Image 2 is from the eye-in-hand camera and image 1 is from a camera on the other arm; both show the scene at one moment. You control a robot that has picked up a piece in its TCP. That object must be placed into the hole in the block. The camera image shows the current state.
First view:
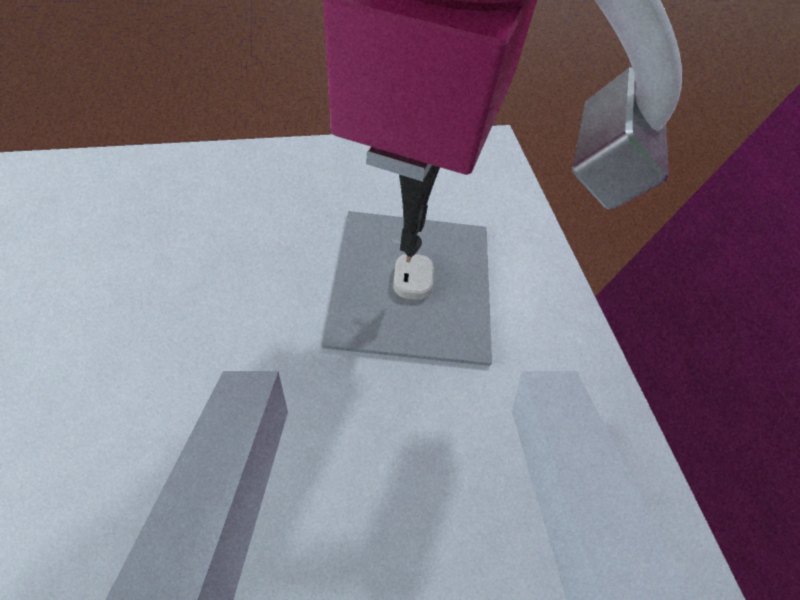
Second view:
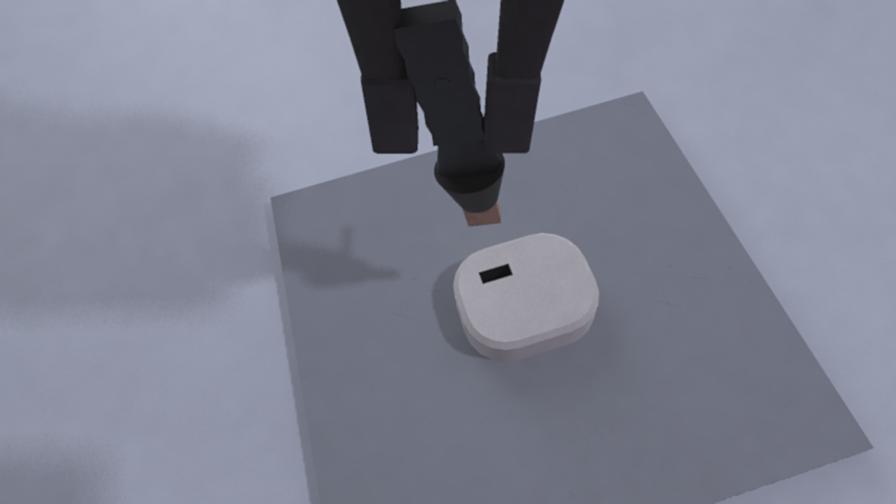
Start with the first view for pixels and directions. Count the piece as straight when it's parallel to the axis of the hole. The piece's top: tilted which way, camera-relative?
Toward the camera.

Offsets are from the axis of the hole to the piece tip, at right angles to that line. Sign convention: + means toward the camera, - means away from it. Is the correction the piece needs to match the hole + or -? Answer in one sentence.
The correction is -.

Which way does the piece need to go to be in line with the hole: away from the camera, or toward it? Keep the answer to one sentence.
It needs to go away from the camera.

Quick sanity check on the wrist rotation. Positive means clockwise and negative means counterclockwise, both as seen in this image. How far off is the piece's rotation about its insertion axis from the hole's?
16°

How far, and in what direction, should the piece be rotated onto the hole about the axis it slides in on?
16 degrees counterclockwise

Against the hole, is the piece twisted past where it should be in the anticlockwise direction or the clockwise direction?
clockwise
